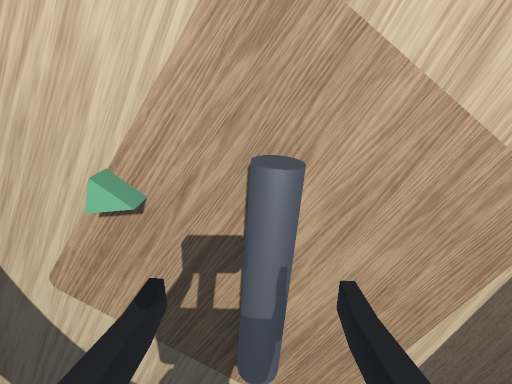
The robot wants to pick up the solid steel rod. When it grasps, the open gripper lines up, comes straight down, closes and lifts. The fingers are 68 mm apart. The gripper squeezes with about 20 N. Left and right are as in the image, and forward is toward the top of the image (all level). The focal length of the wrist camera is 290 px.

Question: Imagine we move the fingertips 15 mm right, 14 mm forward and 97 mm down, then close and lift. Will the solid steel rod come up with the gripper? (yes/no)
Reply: no

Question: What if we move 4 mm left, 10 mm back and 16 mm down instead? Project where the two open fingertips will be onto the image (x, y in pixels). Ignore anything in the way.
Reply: [170, 285] and [318, 287]

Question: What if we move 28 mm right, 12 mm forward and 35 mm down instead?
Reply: [242, 225] and [381, 227]

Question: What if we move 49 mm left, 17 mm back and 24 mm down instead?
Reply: [86, 286] and [222, 288]

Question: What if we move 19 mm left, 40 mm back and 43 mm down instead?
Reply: [164, 297] and [280, 299]

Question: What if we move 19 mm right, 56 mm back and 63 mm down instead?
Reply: [232, 296] and [334, 297]

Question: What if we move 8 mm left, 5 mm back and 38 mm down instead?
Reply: [173, 251] and [302, 252]
